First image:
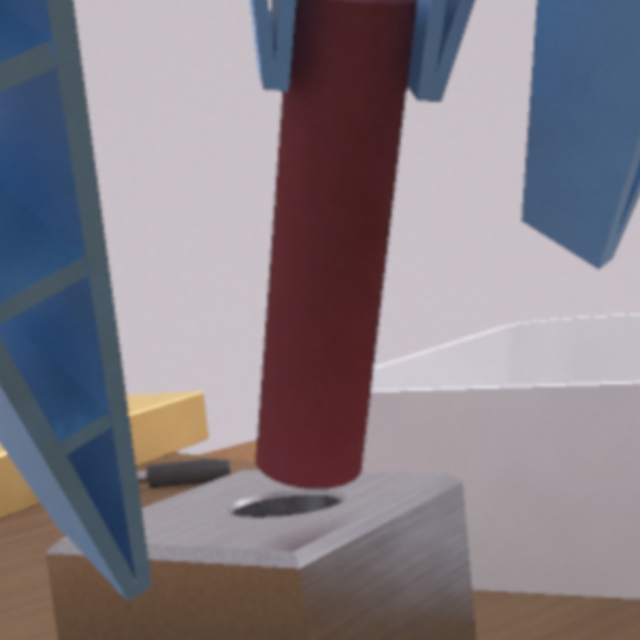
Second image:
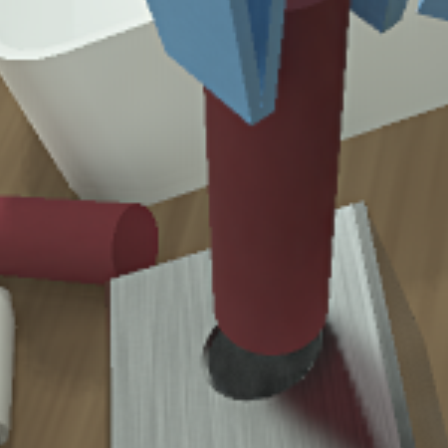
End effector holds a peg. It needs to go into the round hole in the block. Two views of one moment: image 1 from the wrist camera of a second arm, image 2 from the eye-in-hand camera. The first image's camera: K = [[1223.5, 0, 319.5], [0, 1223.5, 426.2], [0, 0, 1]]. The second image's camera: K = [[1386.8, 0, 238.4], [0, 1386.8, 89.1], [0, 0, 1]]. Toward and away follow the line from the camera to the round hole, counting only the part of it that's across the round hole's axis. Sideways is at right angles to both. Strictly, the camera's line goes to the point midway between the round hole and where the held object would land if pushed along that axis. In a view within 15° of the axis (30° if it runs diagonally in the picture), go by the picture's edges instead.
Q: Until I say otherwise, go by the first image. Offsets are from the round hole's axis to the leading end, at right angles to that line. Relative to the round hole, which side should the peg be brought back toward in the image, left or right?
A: Left
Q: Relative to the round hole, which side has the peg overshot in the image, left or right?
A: Right
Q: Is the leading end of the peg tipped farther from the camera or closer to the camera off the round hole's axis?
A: farther
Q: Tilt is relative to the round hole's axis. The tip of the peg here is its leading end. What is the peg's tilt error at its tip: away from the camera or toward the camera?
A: The tip is off by 18° away from the camera.
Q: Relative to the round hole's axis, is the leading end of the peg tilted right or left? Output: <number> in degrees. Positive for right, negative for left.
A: -10
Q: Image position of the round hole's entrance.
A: [286, 502]
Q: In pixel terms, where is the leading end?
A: [308, 462]
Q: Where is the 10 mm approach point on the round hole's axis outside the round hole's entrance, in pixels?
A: [278, 430]
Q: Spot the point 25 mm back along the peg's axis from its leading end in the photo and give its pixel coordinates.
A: [325, 288]
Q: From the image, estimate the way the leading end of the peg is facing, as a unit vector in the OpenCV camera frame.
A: [-0.09, 0.89, 0.45]
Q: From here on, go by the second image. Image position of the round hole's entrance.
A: [261, 346]
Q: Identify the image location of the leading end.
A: [270, 304]
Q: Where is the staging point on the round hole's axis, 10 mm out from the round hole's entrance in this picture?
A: [234, 298]
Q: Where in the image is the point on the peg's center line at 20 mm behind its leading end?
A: [272, 210]
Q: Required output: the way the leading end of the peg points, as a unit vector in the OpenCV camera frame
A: [0.01, 0.66, 0.75]
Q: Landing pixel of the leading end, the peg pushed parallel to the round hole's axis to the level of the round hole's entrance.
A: [284, 329]
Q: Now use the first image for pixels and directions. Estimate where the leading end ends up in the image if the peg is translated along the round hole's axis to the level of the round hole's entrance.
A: [312, 500]
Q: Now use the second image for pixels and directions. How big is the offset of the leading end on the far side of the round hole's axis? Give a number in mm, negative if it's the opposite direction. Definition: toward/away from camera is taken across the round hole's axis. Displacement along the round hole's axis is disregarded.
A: +0.7
